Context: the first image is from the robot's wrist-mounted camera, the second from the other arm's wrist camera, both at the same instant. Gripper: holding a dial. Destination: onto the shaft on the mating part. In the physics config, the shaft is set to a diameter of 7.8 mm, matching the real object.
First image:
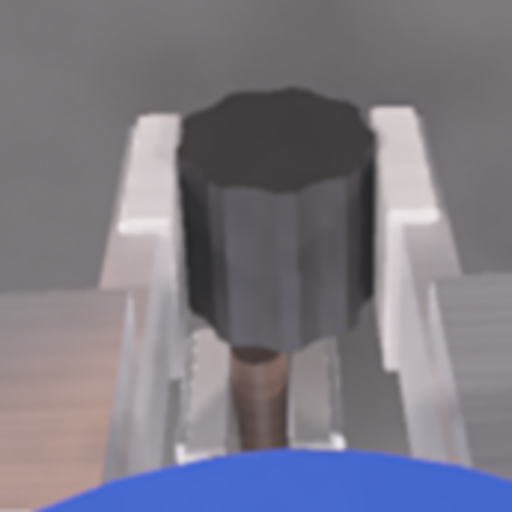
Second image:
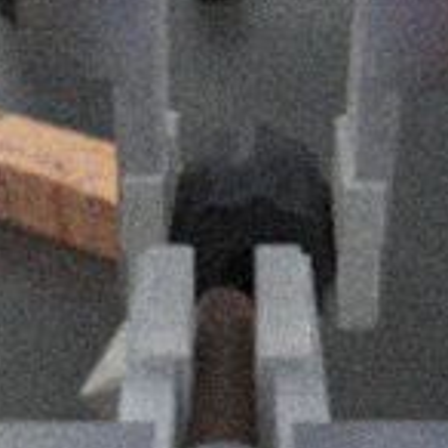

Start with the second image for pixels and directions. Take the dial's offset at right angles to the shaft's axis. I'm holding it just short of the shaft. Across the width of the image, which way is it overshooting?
To the right.

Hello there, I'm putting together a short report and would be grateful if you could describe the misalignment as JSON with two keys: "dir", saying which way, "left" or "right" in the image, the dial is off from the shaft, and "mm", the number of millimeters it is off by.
{"dir": "right", "mm": 3.8}

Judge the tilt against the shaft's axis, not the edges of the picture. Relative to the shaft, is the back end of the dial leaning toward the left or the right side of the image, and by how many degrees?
Toward the right side, 2 degrees

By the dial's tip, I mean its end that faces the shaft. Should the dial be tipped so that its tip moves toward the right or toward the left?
Its tip should move toward the right.
